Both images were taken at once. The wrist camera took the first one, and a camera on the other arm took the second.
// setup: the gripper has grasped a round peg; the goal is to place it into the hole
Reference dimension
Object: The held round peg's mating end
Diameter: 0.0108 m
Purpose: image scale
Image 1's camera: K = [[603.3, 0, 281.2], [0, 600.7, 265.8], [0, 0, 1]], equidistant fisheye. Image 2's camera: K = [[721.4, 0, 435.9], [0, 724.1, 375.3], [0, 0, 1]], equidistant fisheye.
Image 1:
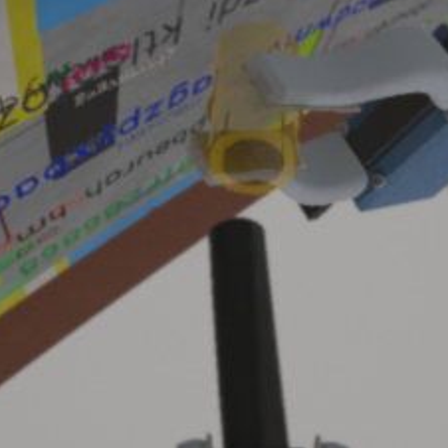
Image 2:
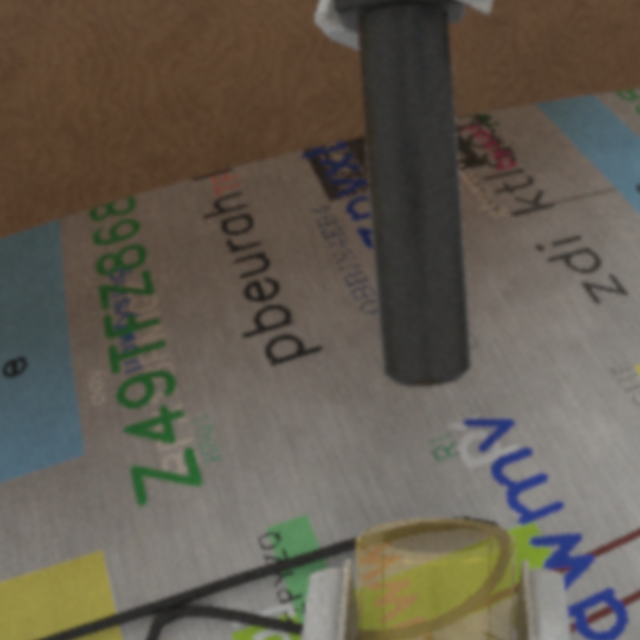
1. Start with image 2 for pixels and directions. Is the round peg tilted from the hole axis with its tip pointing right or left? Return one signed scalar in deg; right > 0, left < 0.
4
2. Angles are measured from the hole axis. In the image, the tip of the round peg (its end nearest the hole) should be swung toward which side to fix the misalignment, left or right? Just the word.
left
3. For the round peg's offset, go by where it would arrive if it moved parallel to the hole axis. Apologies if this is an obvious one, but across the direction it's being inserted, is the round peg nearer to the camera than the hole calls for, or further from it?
further
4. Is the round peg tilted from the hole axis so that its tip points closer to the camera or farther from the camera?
farther
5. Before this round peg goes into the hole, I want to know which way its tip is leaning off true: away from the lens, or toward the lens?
Away from the lens
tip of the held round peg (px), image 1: (236, 229)
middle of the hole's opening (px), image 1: (252, 162)
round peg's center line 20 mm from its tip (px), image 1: (244, 325)
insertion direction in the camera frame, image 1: [0.00, -0.78, 0.62]
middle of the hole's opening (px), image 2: (436, 537)
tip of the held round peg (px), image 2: (427, 377)
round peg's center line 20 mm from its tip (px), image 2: (416, 212)
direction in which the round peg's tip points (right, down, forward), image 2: [0.07, 0.97, 0.24]
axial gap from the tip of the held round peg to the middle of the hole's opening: 19 mm
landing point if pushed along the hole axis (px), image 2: (428, 532)
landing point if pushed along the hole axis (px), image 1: (241, 161)
